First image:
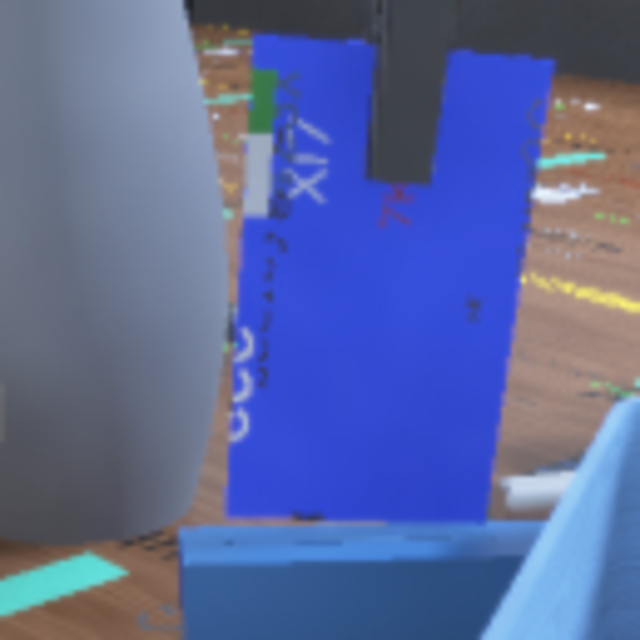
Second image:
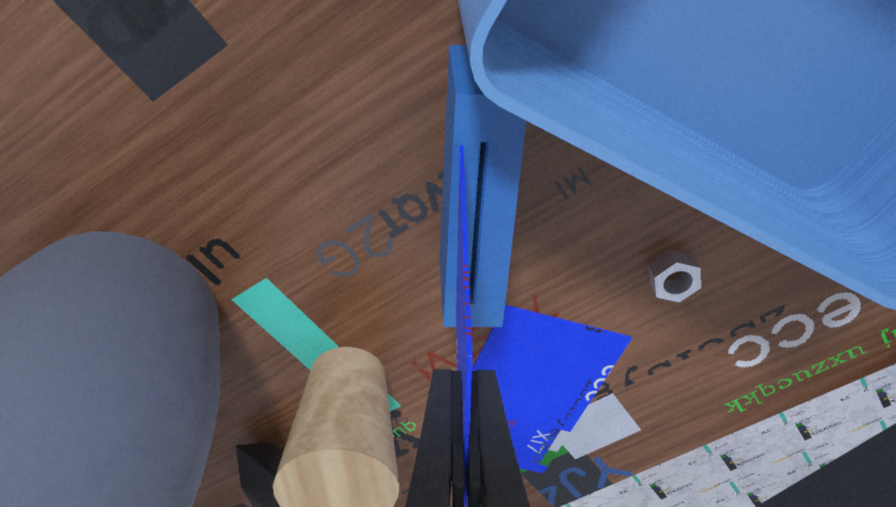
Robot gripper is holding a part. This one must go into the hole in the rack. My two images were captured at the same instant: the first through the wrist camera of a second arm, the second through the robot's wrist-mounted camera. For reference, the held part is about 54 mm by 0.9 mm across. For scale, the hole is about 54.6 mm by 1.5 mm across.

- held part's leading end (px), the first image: (356, 520)
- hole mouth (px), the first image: (360, 538)
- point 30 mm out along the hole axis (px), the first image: (368, 390)
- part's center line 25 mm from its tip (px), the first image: (369, 397)
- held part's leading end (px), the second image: (459, 233)
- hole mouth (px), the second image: (476, 230)
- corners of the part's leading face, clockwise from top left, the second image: (459, 149), (462, 149), (459, 307), (456, 307)
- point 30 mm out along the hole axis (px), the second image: (485, 296)
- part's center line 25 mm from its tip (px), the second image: (460, 283)
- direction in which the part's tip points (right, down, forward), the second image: [0.00, -0.52, 0.85]
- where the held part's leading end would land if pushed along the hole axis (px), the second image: (458, 230)
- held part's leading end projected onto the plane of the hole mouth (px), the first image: (356, 529)
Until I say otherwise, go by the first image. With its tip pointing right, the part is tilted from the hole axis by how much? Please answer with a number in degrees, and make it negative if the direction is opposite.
-3
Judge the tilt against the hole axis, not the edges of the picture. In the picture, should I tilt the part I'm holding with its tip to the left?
No
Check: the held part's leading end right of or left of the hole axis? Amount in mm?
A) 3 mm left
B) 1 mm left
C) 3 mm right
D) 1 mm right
B
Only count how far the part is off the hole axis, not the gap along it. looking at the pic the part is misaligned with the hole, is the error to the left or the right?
to the left
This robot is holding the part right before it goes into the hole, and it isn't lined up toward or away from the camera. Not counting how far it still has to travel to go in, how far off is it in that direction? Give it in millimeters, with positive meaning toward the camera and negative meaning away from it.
-5 mm
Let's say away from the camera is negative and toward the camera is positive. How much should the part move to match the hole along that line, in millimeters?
+5 mm
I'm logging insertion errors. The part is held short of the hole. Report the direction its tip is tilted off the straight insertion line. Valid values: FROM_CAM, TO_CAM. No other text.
TO_CAM
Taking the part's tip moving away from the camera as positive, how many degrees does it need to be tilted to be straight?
3°
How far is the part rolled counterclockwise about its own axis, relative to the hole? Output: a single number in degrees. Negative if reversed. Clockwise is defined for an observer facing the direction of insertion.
+2
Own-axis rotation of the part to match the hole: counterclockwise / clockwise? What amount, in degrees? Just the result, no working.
2° clockwise
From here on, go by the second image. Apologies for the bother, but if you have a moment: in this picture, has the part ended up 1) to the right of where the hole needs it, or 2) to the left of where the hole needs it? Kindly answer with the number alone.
2
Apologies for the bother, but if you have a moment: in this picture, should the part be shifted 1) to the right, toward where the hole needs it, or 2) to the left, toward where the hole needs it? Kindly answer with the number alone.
1
